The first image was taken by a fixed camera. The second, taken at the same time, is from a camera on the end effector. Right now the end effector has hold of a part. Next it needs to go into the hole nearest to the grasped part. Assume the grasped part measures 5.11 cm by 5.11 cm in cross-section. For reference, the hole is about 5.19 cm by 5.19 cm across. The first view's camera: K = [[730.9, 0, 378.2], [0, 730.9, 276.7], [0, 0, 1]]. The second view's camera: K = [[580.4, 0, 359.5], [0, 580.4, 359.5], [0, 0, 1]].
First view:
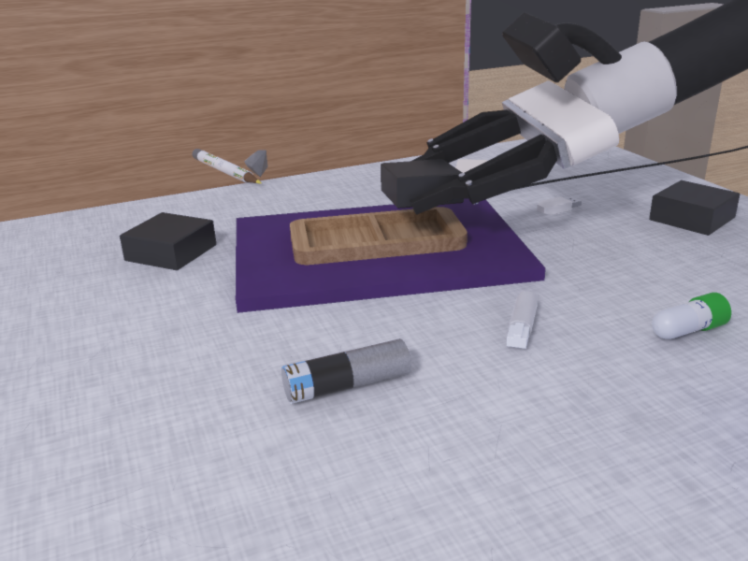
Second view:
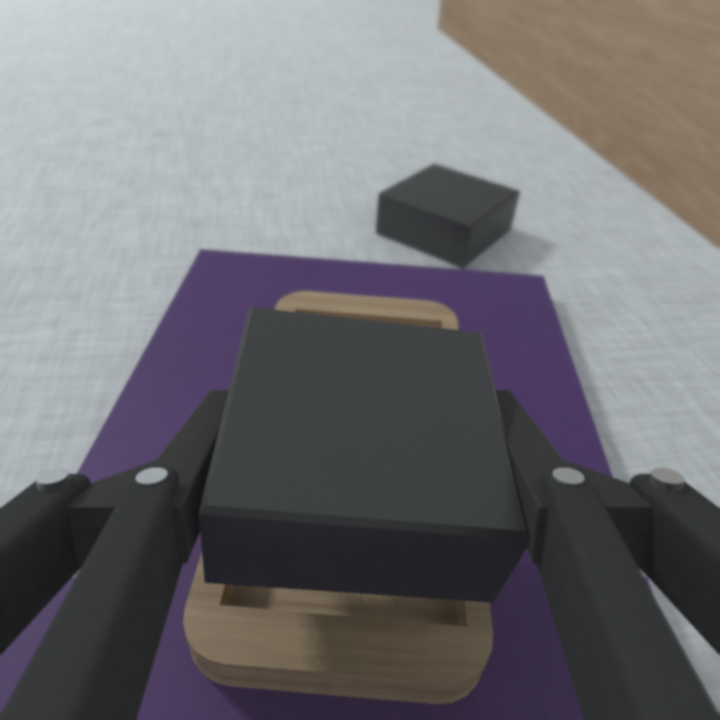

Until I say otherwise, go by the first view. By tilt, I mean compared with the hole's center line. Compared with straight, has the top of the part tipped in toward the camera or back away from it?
It has tipped 5 degrees back away from the camera.

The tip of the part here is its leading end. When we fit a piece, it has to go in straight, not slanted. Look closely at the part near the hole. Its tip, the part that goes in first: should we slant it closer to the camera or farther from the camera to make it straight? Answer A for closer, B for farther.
B

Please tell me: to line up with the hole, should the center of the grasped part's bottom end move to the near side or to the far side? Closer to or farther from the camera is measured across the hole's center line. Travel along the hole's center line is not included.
Near side

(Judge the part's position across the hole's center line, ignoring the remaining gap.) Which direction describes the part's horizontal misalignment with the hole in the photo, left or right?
Right

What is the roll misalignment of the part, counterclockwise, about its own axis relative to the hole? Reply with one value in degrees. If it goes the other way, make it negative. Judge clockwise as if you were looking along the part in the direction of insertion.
+3

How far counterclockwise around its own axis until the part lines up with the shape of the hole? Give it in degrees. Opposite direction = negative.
-3
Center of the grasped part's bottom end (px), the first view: (421, 197)
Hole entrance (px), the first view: (412, 224)
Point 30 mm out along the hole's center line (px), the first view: (411, 187)
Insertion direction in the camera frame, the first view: [0.03, 0.89, 0.45]
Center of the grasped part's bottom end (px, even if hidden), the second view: (353, 477)
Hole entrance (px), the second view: (351, 511)
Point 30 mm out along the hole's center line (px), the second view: (358, 426)
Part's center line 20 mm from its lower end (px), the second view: (366, 413)
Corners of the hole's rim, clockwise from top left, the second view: (265, 425), (451, 440), (466, 626), (219, 605)
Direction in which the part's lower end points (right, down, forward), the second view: [-0.14, 0.74, 0.66]
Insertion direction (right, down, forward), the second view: [-0.05, 0.76, 0.64]
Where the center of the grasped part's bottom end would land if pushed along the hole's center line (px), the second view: (348, 536)
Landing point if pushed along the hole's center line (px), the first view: (421, 223)

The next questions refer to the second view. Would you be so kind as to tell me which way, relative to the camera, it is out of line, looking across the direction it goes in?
Toward the camera

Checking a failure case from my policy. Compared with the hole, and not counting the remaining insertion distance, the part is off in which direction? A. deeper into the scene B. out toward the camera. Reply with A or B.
B
